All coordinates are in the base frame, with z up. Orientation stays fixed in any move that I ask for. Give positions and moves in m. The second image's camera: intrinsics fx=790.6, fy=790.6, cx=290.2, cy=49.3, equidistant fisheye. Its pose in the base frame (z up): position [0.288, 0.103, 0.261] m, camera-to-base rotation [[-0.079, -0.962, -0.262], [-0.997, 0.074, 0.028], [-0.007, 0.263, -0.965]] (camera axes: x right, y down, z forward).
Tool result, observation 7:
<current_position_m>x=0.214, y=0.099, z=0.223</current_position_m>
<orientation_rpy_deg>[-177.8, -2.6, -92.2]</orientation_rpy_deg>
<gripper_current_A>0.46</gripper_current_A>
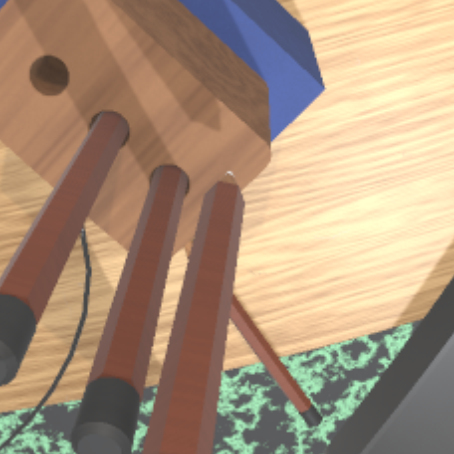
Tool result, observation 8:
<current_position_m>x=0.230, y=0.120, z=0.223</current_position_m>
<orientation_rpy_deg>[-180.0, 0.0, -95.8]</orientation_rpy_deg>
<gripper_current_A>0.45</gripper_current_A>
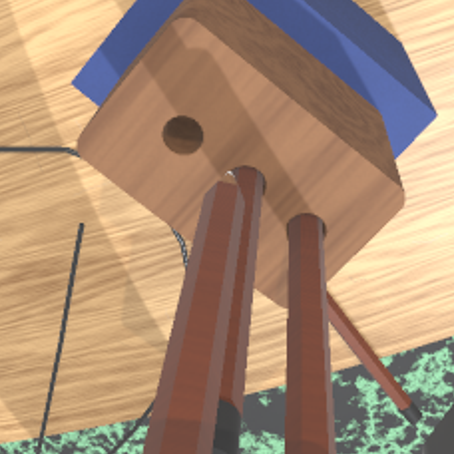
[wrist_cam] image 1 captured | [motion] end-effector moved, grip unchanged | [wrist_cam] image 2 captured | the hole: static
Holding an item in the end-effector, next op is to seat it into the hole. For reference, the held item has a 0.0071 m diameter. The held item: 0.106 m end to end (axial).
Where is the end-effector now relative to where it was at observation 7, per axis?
x=0.016, y=0.021, z=0.000

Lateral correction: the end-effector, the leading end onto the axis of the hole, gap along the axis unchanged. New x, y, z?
x=0.234, y=0.130, z=0.223

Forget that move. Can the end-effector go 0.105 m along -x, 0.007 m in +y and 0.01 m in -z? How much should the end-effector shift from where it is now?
x=-0.105, y=0.007, z=-0.010
